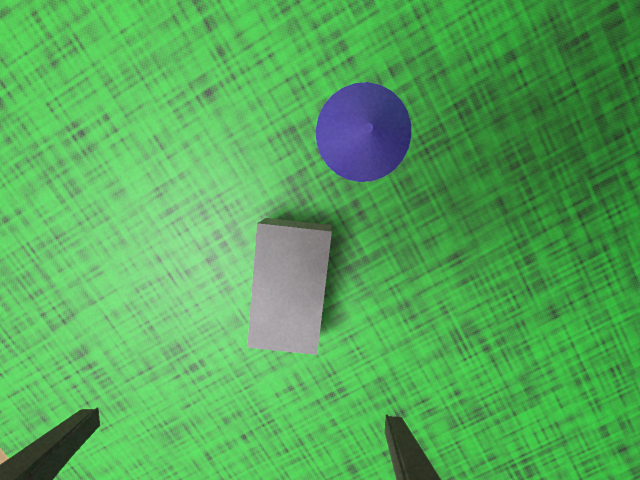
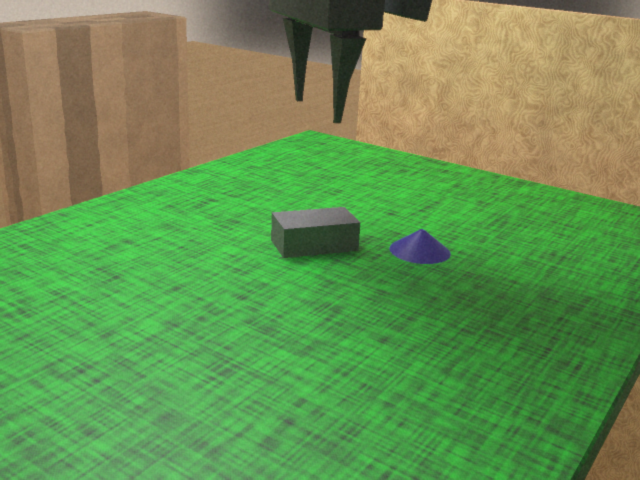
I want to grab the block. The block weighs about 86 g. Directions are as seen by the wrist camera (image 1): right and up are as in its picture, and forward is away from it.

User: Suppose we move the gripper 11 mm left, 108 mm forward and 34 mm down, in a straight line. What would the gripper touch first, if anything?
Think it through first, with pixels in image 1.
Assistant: Path of the gripper's tip: [242, 419] to [266, 378]
Height above the table: 132 mm to 31 mm
Nothing is in the way.
Answer: Nothing

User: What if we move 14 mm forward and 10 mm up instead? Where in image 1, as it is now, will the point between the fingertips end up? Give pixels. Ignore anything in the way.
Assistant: [252, 364]

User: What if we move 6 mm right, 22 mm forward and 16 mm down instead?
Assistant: [274, 432]

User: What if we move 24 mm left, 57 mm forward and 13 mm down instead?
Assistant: [218, 380]

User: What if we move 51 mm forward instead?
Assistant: [270, 355]

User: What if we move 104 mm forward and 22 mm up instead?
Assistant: [283, 287]

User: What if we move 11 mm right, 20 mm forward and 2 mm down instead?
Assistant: [288, 394]

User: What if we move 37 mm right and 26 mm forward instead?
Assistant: [361, 380]

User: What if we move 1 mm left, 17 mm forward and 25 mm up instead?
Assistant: [251, 317]
